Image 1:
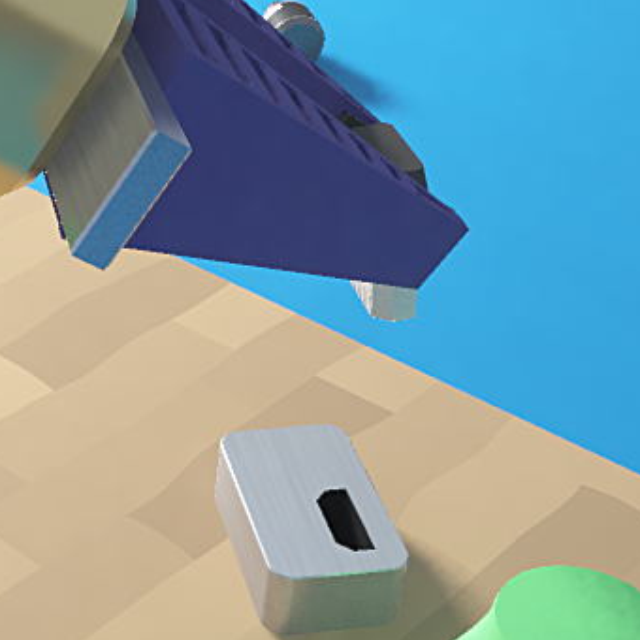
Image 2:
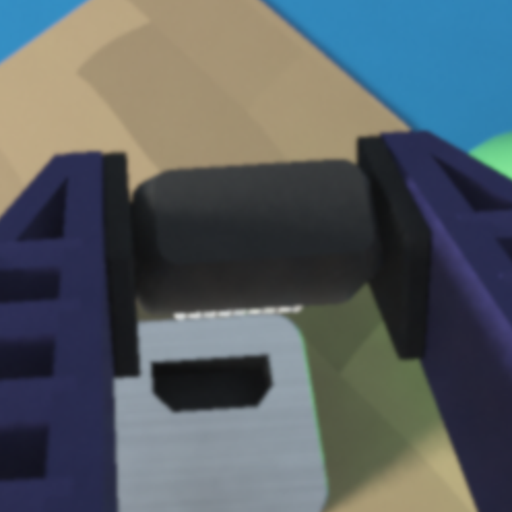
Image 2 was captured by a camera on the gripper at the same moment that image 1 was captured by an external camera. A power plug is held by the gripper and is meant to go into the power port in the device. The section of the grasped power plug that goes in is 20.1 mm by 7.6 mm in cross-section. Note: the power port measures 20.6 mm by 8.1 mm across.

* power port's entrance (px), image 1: (343, 519)
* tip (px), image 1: (377, 293)
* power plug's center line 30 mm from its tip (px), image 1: (384, 156)
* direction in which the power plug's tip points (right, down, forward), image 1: [0.12, 0.78, 0.62]
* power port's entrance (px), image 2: (212, 383)
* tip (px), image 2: (233, 280)
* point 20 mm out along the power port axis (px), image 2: (217, 353)
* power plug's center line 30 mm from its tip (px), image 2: (259, 215)
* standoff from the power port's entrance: 59 mm
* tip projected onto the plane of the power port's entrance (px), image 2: (213, 391)
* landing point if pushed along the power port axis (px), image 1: (337, 520)
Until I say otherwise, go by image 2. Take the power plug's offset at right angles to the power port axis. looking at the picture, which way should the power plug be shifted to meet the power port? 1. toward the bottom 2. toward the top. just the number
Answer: 2
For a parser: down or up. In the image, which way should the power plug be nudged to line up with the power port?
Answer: up
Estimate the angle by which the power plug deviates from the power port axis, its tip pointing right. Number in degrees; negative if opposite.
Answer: -1
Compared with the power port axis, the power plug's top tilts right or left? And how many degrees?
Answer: right, 1 deg
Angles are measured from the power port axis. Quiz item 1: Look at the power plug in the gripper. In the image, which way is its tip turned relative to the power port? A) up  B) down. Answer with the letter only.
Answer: A
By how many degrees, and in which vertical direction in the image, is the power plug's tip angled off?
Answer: 6° up
